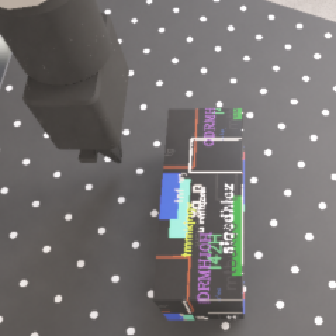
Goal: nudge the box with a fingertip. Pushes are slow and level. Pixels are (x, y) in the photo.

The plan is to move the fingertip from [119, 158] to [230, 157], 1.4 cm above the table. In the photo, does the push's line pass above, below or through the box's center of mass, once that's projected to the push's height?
Above it

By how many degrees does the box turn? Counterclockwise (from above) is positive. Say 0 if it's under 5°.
-31
